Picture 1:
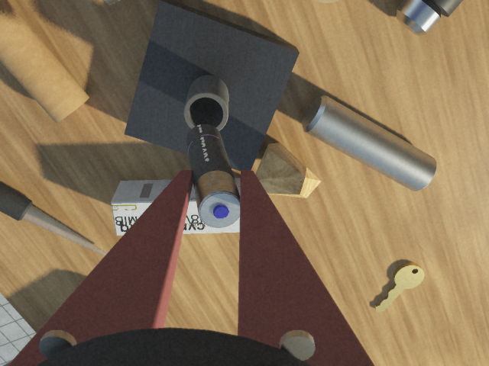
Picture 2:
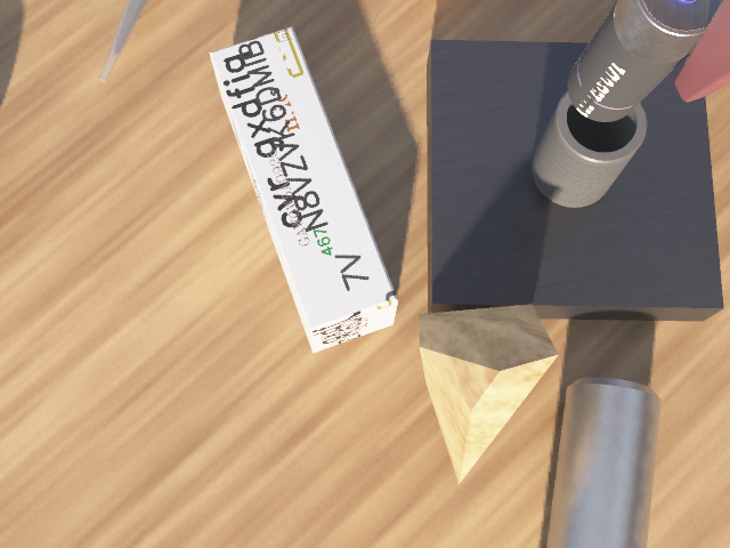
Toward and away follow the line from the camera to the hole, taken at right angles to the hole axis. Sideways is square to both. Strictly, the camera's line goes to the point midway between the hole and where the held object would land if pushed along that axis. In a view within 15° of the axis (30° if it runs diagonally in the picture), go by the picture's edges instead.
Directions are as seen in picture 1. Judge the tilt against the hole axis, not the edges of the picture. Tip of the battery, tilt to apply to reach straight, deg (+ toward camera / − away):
-3°

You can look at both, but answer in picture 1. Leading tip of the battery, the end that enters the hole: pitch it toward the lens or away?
Away

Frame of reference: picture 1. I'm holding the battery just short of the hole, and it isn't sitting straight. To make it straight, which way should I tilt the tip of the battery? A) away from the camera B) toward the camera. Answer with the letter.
A

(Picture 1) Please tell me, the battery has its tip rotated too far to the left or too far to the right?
Too far to the left.

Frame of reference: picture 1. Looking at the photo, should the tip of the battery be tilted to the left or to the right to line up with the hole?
To the right.

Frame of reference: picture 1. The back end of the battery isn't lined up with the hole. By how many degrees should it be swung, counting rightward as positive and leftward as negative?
-9°

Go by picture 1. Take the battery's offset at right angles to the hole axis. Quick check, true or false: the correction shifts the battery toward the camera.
True

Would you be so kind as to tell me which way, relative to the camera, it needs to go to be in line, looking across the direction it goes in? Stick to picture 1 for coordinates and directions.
Toward the camera

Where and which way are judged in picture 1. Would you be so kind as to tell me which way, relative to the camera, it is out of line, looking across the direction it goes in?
Away from the camera

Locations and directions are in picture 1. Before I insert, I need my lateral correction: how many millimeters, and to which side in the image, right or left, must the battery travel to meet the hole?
1 mm, left

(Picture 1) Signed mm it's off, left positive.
-1 mm

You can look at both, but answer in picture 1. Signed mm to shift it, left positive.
1 mm
